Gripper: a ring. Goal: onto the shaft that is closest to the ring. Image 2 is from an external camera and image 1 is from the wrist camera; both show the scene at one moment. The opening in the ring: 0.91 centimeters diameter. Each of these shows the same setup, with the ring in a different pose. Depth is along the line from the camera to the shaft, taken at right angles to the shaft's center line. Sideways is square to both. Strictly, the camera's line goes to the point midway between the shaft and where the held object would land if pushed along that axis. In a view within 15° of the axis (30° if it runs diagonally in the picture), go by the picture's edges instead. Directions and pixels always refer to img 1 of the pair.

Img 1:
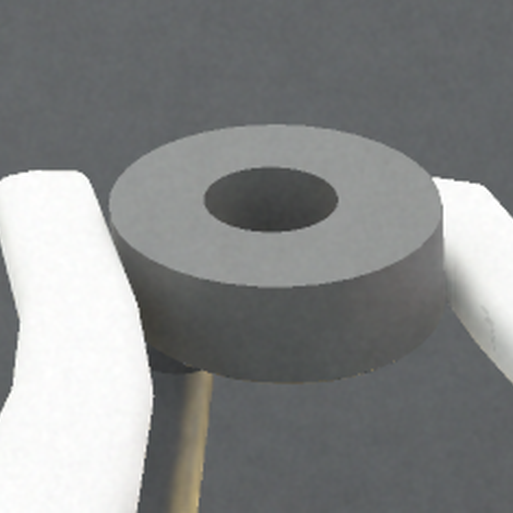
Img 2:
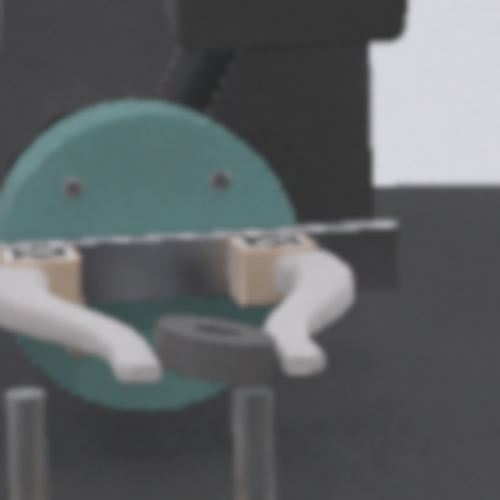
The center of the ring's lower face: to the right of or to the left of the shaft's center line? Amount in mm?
right, 7.3 mm
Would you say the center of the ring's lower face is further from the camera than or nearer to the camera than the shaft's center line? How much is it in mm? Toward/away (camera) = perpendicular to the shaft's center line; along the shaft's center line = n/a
further, 2.6 mm

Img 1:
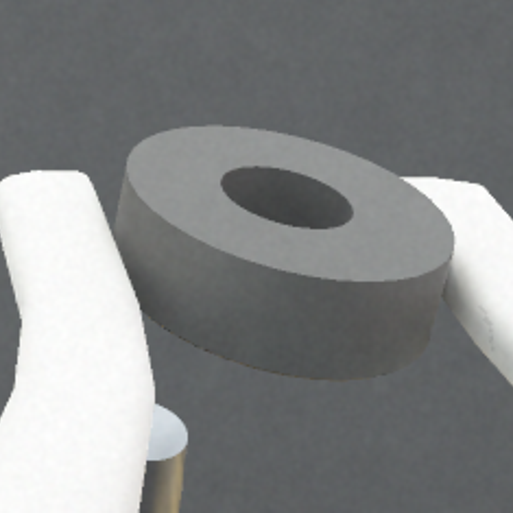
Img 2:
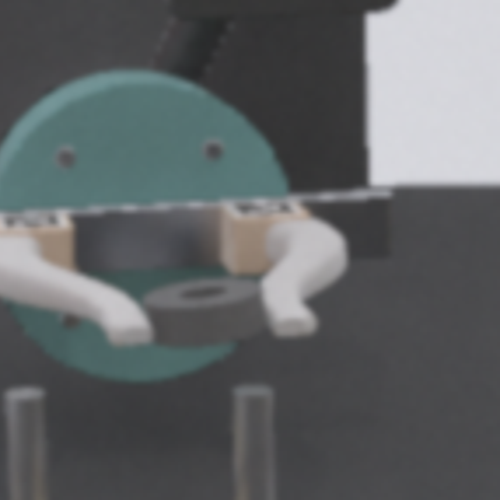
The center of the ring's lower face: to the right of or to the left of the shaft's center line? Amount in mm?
right, 7.8 mm
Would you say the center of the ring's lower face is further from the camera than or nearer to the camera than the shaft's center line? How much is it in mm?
further, 3.0 mm
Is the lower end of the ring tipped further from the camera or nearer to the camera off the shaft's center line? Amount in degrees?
nearer, 2 deg

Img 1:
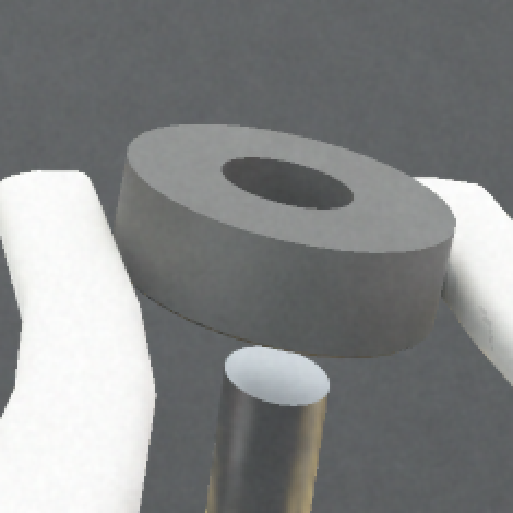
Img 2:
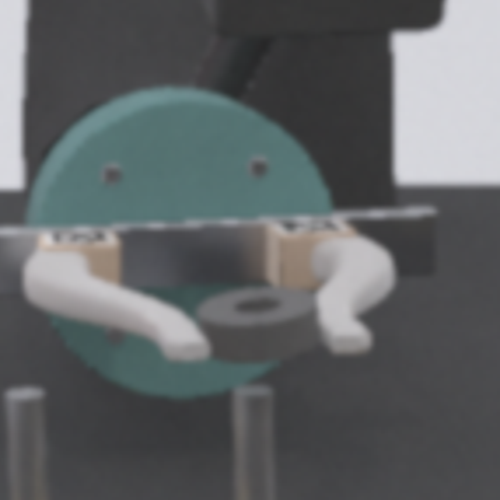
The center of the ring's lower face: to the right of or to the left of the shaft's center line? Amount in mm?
left, 1.6 mm
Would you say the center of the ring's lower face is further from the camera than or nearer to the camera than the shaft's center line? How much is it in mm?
nearer, 1.8 mm
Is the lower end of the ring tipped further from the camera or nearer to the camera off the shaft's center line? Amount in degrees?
nearer, 7 deg
